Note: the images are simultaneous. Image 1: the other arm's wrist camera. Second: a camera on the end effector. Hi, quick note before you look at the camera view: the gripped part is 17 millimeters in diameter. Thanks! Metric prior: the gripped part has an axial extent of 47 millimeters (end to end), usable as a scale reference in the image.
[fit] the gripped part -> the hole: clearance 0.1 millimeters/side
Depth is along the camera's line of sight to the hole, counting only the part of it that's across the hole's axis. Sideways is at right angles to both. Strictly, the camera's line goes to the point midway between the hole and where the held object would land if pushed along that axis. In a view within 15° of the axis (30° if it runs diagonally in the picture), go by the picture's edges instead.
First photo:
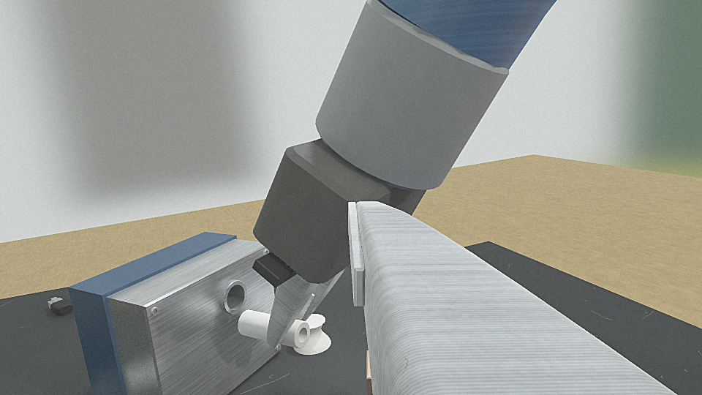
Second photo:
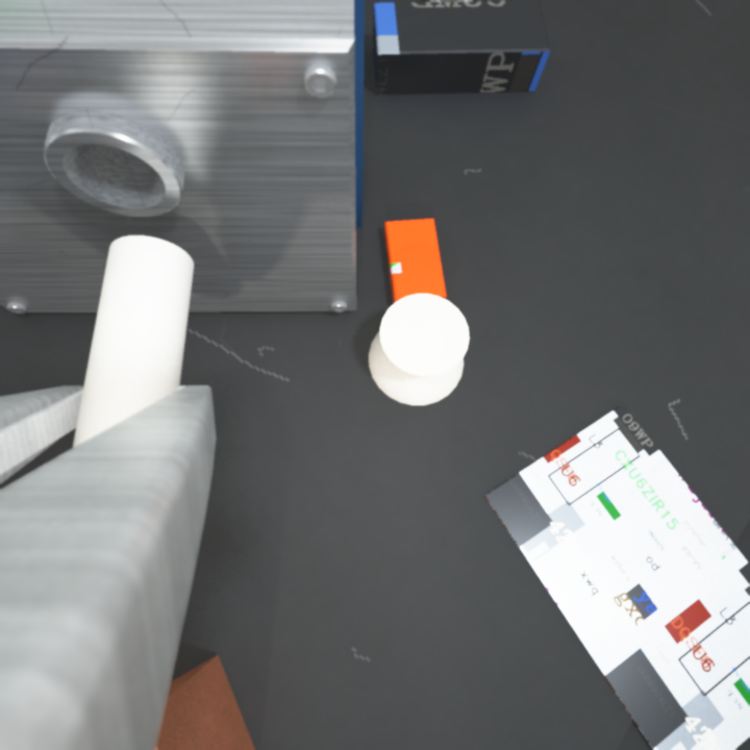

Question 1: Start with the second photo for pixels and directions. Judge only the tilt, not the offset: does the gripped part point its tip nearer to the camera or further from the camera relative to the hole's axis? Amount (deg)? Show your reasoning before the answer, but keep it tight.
If it were straight, the gripped part would be seen about 60° from end-on
It's seen about 60° from end-on
Its back end leans 60 - 60 = 0°
Answer: 0°
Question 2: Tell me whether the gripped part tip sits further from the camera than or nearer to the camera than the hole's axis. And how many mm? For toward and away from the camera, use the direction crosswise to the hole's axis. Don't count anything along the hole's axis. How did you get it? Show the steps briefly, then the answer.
The second photo: tip at (153, 258), hole at (116, 179)
The first photo: tip at (246, 322), hole at (236, 297)
Let g be the gap along the axis, d the offset away from the second photo's camera, and s the offset to the right in the second photo
s ≈ 8.7 mm
In the second photo it looks 13.9 mm out along the axis: 0.81 g + 0.59 d - 0.03 s = 13.9
In the first photo it looks 14.9 mm across the axis (down is positive): 1.0 d - 0.06 s = 14.9
Solving: g = 6.2 mm, d = 15.4 mm
Answer: Further, 15.4 mm
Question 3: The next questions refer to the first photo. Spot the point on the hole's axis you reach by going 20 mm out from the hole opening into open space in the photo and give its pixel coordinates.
(258, 302)
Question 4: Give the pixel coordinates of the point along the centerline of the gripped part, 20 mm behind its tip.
(269, 327)
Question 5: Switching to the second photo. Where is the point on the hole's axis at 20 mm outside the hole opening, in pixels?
(99, 272)
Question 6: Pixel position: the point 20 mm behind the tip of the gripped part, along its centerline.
(140, 342)
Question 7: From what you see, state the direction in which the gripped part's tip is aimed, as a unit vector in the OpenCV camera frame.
[-0.01, -0.95, 0.32]
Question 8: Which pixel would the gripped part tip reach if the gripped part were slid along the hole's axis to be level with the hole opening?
(156, 235)
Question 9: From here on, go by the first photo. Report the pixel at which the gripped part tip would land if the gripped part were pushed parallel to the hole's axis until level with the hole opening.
(239, 320)
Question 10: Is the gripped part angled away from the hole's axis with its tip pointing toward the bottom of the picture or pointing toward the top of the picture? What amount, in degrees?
0°
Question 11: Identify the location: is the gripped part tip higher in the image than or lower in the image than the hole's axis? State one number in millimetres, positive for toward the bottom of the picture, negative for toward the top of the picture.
14.7
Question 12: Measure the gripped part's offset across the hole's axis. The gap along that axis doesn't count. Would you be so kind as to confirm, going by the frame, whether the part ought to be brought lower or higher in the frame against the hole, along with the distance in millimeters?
Higher, 14.7 mm
